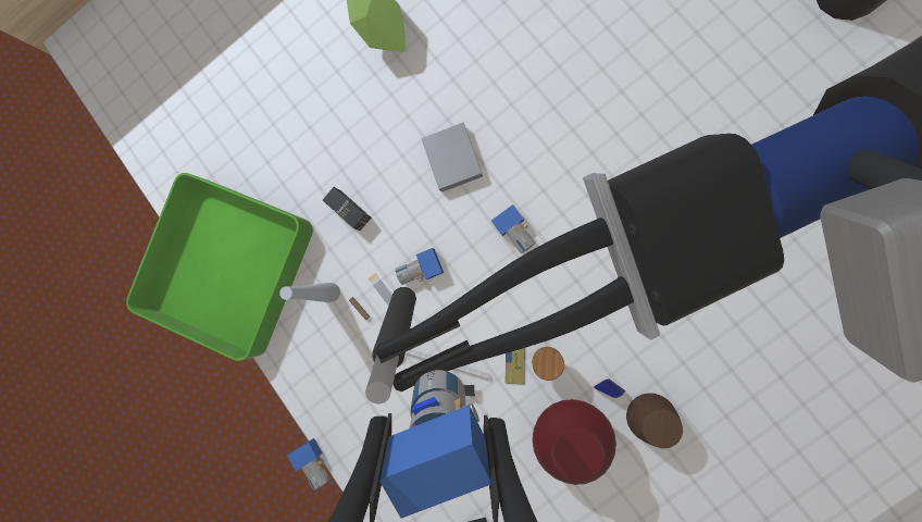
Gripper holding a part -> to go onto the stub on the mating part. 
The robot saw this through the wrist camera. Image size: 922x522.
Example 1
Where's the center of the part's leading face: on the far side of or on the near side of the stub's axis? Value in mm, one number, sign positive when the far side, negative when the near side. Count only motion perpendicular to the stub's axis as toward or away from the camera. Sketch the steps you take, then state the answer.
Leading end at [439, 393], stub at [378, 392]
Gap along the axis ≈ 16.2 mm
Pushed straight on, it lands at [440, 372]
Its miss has a component of 28.6 px to the near side
Scale that way ≈ 2.11 px/mm
Offset = 28.6 / 2.11 = 13.6 mm
Answer: -13.6
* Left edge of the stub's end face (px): [365, 391]
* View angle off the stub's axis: 32°
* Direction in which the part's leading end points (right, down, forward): [-0.02, -0.26, 0.96]
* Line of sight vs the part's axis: 31°
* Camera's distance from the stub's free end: 21.0 cm
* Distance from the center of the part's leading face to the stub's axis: 28.1 mm
